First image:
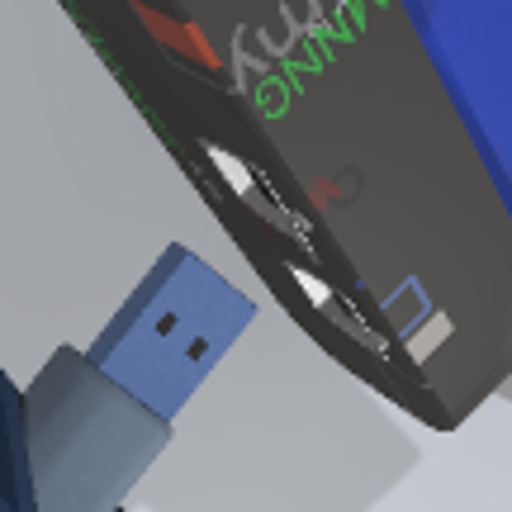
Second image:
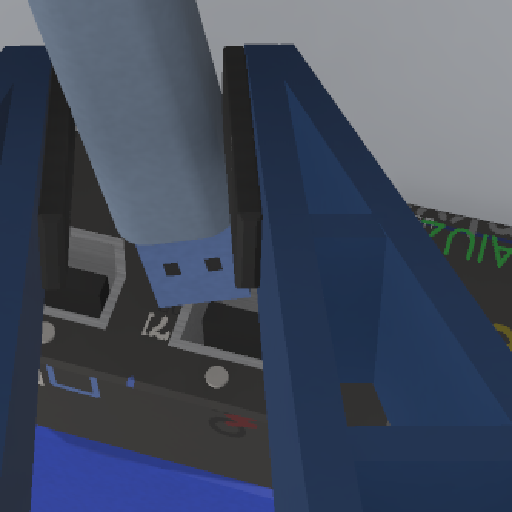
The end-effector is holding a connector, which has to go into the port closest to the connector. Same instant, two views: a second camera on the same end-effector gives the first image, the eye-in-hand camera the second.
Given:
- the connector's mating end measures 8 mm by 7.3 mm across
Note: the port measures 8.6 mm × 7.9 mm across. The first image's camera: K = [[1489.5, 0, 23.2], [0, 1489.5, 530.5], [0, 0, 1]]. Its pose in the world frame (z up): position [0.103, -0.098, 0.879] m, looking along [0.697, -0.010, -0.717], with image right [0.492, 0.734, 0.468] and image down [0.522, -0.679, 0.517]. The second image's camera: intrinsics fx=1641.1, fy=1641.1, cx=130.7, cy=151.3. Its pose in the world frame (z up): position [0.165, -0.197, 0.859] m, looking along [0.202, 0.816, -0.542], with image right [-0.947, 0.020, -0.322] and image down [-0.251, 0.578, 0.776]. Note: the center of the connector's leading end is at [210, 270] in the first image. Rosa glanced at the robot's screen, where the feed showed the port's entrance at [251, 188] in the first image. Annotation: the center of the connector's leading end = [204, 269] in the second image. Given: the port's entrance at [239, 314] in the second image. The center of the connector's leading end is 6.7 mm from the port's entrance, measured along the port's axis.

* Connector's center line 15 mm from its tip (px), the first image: [97, 413]
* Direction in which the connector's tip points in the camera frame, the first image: [0.61, -0.78, -0.15]
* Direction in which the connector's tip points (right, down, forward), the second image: [0.22, 0.61, 0.76]
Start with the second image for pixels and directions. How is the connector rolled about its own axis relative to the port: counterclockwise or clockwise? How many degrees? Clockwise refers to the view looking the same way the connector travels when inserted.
19 degrees counterclockwise
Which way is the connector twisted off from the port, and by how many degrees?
Counterclockwise, 19°
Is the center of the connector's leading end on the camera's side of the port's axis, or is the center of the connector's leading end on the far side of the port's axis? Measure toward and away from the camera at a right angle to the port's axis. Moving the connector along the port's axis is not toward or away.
Far side
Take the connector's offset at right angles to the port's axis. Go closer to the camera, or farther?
Closer.
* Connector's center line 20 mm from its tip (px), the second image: [157, 126]
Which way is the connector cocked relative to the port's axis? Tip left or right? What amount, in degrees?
8 degrees right
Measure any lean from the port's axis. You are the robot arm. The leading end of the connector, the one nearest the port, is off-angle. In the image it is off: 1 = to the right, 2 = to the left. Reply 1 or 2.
1
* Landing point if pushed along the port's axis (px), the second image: [208, 308]
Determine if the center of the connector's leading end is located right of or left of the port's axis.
Left
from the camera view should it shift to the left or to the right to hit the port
to the right
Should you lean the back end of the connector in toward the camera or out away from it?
toward
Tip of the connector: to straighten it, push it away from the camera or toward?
Away
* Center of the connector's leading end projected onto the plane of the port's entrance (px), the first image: [267, 211]
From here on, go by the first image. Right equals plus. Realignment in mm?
-2 mm
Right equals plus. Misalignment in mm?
2 mm
